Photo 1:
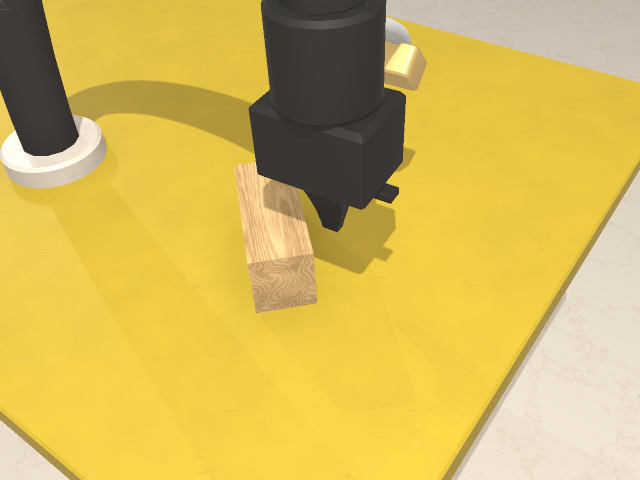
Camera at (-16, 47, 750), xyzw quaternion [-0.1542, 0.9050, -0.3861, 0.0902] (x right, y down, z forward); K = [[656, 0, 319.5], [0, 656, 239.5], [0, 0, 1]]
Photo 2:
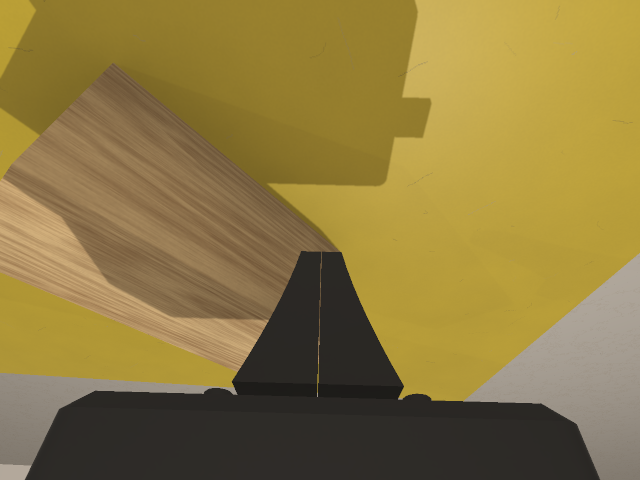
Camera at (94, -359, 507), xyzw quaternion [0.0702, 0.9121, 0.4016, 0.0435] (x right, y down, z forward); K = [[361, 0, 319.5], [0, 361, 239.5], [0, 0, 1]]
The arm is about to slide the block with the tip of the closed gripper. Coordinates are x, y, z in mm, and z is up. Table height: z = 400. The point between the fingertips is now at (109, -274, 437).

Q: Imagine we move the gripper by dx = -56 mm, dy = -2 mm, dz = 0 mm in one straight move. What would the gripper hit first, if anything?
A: Nothing

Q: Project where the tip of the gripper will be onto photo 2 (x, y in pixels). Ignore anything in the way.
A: (514, 236)

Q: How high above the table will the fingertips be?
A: 37 mm
